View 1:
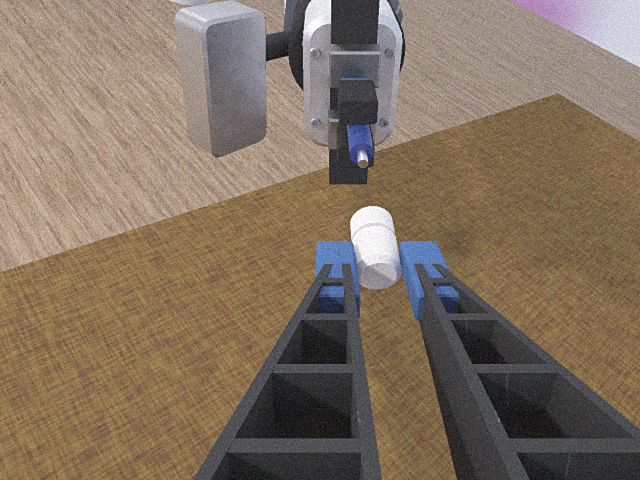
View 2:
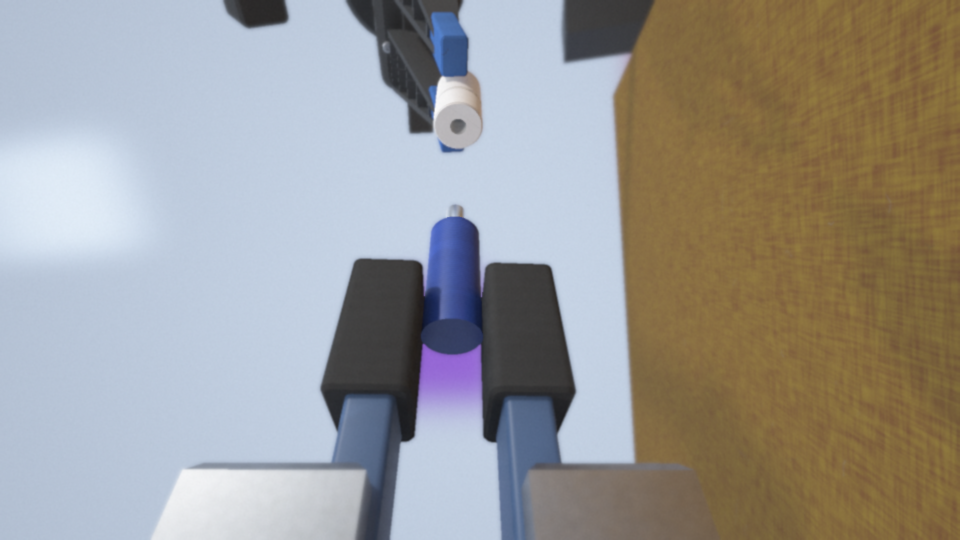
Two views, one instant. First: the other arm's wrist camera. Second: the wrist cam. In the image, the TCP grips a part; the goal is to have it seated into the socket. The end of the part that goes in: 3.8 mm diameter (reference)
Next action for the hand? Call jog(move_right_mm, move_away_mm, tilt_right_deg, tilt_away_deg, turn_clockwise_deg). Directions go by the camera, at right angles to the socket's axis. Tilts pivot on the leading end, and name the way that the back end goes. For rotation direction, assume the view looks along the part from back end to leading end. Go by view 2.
jog(0.0, 0.0, 0, 0, 0)
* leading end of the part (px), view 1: (363, 163)
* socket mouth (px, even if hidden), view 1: (371, 222)
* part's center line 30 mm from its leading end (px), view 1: (358, 127)
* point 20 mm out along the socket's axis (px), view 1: (366, 187)
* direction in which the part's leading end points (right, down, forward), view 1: [0.00, 0.63, -0.78]
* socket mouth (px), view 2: (458, 126)
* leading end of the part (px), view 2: (455, 211)
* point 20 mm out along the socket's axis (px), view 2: (457, 168)
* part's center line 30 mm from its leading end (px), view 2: (452, 334)
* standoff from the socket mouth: 36 mm
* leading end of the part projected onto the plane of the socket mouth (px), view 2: (458, 126)
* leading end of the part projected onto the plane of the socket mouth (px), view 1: (371, 222)
